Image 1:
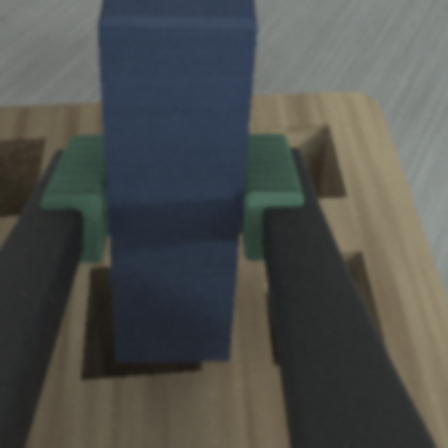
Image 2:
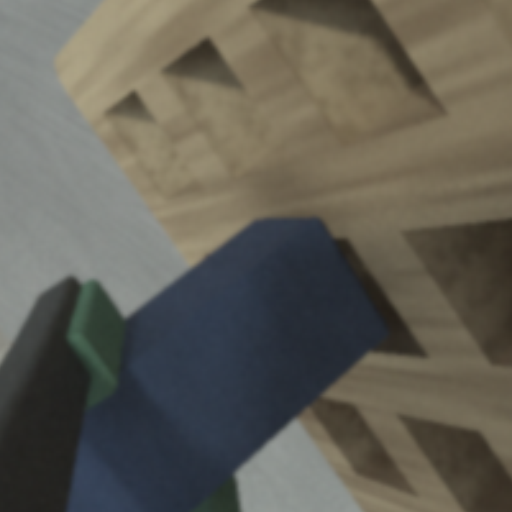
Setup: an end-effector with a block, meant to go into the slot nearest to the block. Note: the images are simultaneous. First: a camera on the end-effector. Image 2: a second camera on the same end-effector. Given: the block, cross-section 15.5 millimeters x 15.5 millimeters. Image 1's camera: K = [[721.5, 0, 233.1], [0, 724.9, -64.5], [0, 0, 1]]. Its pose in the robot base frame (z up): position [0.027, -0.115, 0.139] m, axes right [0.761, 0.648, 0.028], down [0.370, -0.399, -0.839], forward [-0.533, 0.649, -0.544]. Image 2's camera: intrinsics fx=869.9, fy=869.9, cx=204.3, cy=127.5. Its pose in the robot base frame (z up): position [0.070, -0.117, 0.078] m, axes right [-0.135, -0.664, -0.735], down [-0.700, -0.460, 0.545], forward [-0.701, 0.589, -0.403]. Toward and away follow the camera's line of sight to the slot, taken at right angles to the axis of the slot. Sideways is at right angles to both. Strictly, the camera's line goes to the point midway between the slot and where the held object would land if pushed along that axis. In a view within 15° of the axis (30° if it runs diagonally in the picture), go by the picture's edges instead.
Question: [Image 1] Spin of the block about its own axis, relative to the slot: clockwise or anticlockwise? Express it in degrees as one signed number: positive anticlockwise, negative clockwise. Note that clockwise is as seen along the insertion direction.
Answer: -3
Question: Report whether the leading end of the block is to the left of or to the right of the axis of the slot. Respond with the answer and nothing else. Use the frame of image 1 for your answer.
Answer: right
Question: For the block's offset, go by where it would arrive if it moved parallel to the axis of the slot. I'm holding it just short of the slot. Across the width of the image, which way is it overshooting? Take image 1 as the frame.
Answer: To the right.
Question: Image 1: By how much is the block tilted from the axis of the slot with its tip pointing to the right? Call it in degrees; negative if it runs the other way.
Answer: -2
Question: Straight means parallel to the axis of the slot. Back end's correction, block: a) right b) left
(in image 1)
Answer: b
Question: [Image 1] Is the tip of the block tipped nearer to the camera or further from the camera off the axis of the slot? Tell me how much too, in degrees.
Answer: nearer, 2°
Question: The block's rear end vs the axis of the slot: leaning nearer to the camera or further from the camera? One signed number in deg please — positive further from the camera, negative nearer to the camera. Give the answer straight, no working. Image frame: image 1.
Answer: 2
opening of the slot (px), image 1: (142, 316)
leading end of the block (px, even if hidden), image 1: (175, 311)
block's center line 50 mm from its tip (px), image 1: (179, 41)
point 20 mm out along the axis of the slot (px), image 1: (136, 231)
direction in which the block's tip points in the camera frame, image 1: [-0.05, 0.86, 0.51]
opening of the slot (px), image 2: (349, 298)
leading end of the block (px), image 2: (323, 269)
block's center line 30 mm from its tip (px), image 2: (118, 438)
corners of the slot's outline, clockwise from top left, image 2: (278, 245), (346, 237), (430, 358), (351, 350)
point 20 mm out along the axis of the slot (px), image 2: (226, 413)
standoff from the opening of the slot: 0.6 mm
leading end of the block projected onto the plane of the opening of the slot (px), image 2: (326, 265)
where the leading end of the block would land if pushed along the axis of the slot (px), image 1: (175, 313)
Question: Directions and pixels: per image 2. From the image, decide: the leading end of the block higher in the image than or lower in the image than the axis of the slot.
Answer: higher
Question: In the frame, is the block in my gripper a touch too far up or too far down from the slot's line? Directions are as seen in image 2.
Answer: up
